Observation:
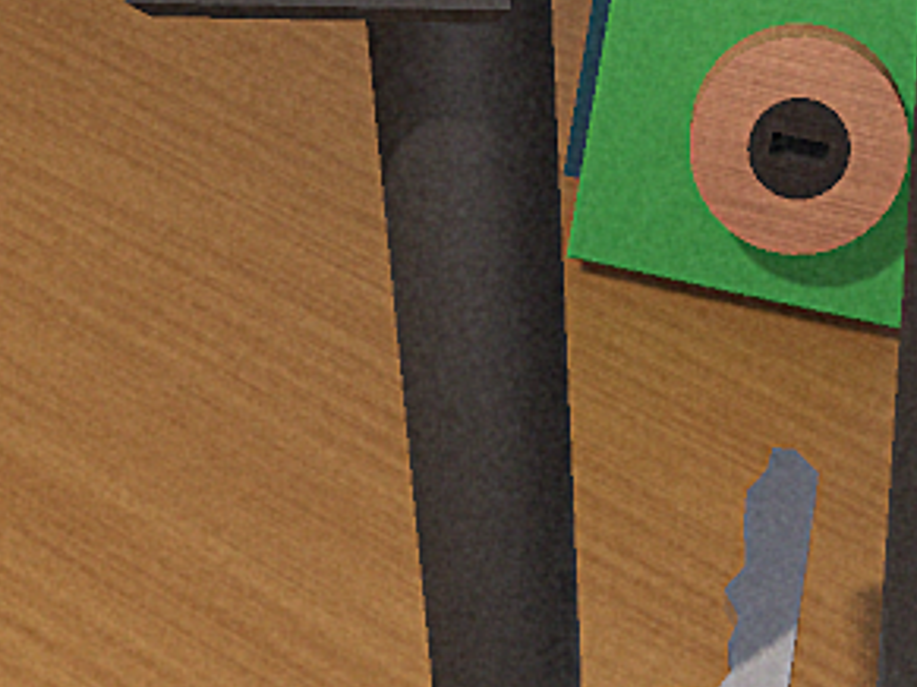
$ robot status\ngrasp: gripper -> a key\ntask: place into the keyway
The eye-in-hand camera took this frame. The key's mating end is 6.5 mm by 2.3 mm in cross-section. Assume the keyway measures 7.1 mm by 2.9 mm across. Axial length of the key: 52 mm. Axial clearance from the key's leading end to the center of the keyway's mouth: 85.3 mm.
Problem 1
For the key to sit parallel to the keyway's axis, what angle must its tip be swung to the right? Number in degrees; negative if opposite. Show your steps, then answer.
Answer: Tip at (784, 459)
20 mm back along its center line: (758, 616)
If it were straight, that would be at (786, 584)
The difference has a component of 29.6 px to the left
At about 12.68 px/mm, that's 29.6 / 12.68 = 2.3 mm
Its rear end leans asin(2.3 / 20) = 7° that way, so its tip points to the right
Final answer: -7
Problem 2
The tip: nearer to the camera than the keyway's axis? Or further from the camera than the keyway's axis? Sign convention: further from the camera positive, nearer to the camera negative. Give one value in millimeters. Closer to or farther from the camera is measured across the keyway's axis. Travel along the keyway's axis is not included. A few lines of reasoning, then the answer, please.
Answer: Tip at (784, 459), keyway at (799, 149)
Gap along the axis ≈ 85.3 mm
Pushed straight in, it lands at (776, 108)
Its miss has a component of 42.3 px nearer to the camera
Scale that way ≈ 8.34 px/mm
Offset = 42.3 / 8.34 = 5.1 mm
Final answer: -5.1
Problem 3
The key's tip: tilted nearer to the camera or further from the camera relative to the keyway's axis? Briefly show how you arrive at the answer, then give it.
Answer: If it were straight, the key would be seen about 29° from end-on
It's seen about 39° from end-on
Its rear end leans 39 - 29 = 10° further from the camera, so its tip points nearer to the camera
Final answer: nearer
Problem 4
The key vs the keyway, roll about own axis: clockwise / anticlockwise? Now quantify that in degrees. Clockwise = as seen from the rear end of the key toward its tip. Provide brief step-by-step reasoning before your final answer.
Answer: Across its tip, its midline runs from (772, 458) to (795, 459)
Matched to the keyway, that would run from (773, 456) to (794, 461)
So it's rolled about 12° anticlockwise
Final answer: anticlockwise, 12°
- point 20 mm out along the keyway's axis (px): (802, 215)
